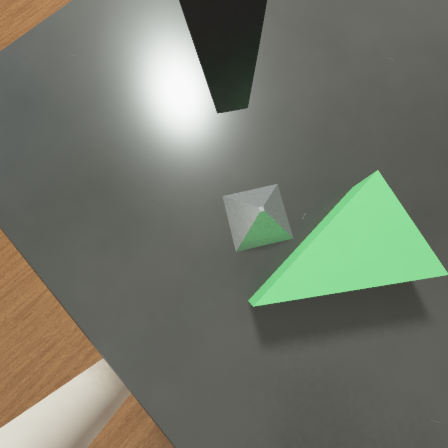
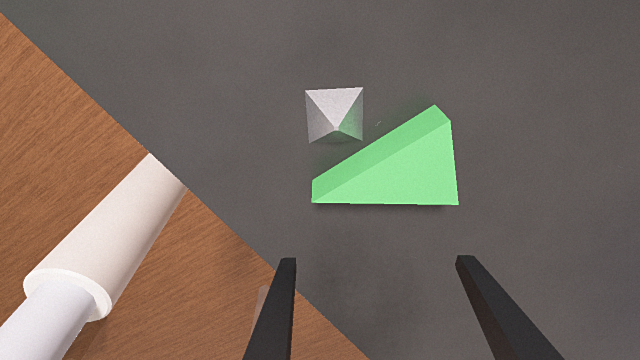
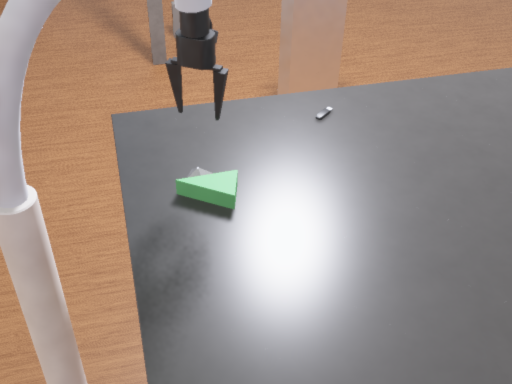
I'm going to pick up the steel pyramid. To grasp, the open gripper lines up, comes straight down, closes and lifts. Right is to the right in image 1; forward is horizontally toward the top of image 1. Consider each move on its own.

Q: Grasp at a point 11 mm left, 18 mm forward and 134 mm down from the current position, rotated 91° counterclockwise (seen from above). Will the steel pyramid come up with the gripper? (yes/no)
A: no

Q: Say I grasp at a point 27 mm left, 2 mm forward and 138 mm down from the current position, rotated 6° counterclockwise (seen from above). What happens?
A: It slips out of the fingers as they lift.

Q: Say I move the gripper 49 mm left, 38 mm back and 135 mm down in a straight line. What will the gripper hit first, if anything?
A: Nothing
